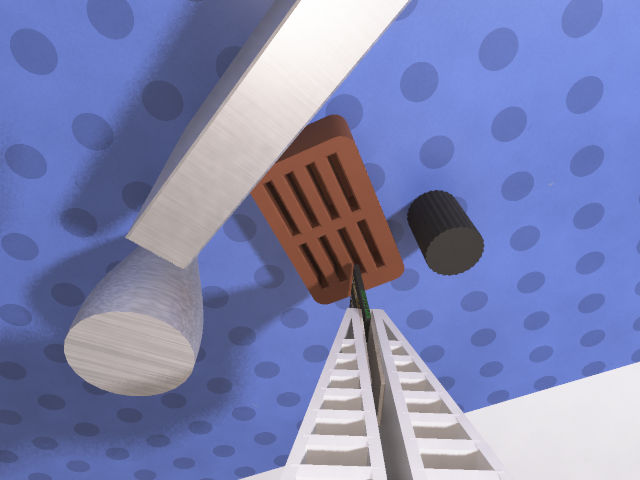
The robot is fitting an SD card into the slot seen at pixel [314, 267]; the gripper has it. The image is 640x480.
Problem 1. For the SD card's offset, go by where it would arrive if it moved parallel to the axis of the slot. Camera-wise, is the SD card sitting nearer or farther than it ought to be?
farther

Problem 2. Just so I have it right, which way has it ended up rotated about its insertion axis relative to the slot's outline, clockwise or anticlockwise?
Clockwise

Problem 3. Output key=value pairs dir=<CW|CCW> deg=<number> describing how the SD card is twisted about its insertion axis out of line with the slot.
dir=CW deg=26

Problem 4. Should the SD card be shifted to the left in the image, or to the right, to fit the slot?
It should be shifted to the left.

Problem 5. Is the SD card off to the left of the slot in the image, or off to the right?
It's off to the right.

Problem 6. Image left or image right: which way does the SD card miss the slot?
Image right
